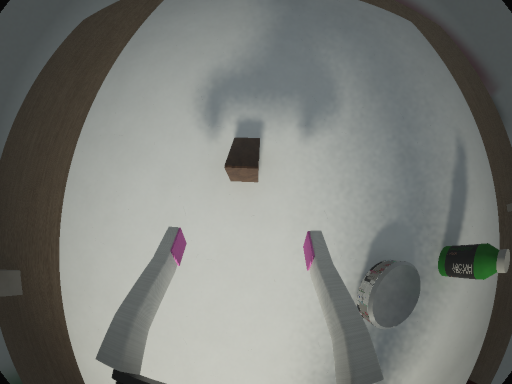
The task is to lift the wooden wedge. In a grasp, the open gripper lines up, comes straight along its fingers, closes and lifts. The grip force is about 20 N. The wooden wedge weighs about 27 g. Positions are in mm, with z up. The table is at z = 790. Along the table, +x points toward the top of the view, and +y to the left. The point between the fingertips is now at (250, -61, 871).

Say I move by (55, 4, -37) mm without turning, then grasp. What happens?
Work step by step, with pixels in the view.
Open fingertips: (197, 178) and (288, 179)
Their height above the table: 44 mm
Way in: clear.
Between the pads: nothing. They close 6 mm short of it.
Answer: The fingers miss it, and close on air.
